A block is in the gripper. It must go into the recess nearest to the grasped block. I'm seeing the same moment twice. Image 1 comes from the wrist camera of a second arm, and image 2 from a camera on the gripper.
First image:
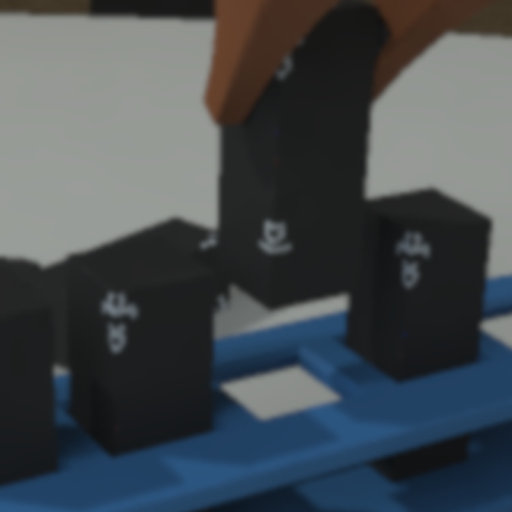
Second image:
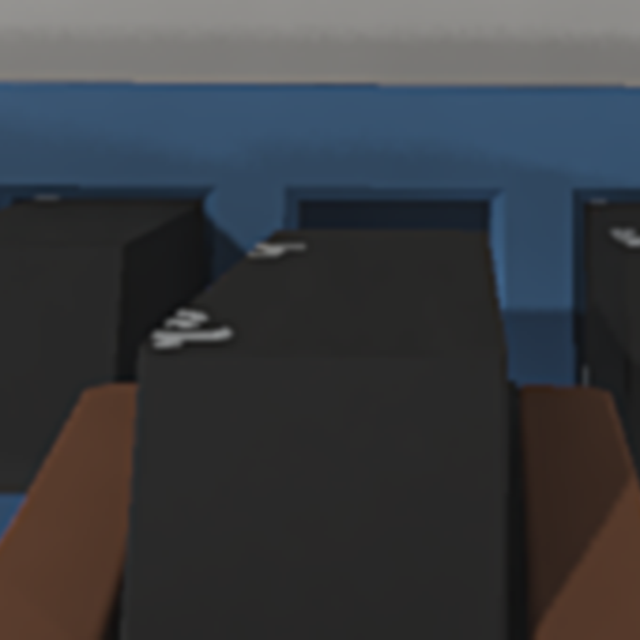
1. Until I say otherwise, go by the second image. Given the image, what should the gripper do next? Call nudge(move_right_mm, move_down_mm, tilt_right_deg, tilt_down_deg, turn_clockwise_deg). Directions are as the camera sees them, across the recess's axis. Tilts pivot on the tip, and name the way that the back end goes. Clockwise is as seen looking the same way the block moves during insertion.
nudge(0.0, 0.0, 0, 0, 0)
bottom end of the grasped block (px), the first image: (286, 283)
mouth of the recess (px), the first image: (282, 380)
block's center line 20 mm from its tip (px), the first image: (292, 165)
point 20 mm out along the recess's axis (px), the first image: (287, 267)
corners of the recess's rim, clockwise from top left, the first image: (208, 369), (298, 348), (357, 390), (264, 414)
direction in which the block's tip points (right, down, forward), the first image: [-0.08, 0.89, 0.45]
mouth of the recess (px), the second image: (392, 305)
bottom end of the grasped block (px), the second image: (380, 343)
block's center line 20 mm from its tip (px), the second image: (361, 407)
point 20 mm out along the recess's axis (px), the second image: (378, 351)
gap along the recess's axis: 1.72 cm
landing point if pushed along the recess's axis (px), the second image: (392, 305)
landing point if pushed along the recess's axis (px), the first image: (282, 380)
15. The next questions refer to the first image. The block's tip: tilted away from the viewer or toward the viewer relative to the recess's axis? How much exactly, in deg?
0 deg
